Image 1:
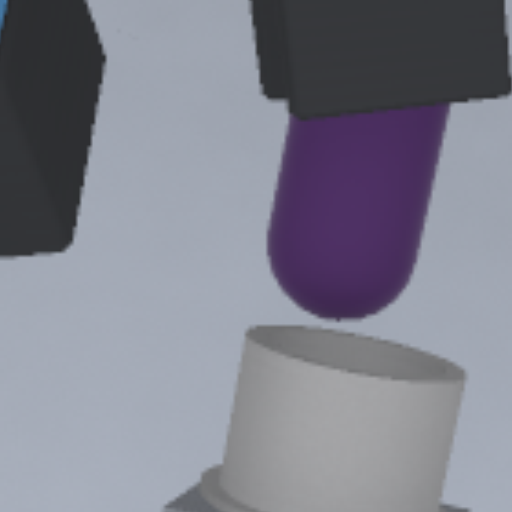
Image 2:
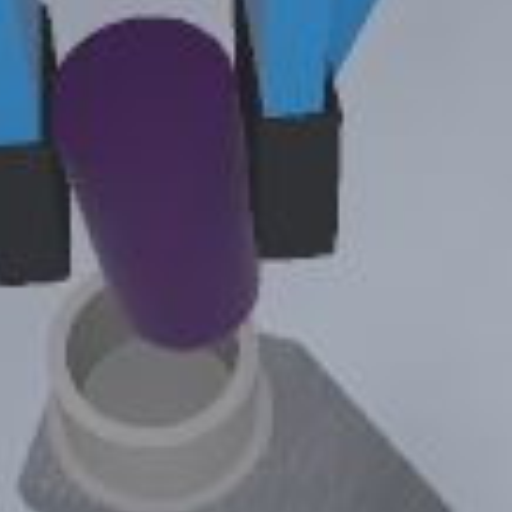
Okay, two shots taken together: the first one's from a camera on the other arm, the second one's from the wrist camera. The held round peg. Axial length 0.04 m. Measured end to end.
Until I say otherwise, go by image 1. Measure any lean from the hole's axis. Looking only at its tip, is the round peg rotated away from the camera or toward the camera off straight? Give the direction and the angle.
Away from the camera, 5°
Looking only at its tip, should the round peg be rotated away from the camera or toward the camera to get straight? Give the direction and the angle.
Toward the camera, 5°
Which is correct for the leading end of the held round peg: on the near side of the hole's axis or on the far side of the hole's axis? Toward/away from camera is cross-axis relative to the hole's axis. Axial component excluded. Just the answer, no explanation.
Far side
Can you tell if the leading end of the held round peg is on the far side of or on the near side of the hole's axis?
Far side
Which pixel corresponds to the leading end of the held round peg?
(328, 316)
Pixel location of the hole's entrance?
(357, 352)
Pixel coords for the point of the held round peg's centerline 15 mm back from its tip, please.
(355, 183)
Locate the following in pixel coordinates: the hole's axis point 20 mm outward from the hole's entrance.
(392, 170)
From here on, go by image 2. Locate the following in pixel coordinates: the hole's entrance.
(151, 348)
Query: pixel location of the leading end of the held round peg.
(192, 310)
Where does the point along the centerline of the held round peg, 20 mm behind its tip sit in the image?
(169, 216)
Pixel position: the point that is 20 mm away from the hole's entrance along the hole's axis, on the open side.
(141, 259)
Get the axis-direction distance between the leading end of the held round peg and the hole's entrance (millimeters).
2.6 mm
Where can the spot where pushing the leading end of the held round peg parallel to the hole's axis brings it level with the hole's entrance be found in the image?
(193, 321)
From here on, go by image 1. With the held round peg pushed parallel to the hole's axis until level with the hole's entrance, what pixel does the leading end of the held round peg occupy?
(323, 339)
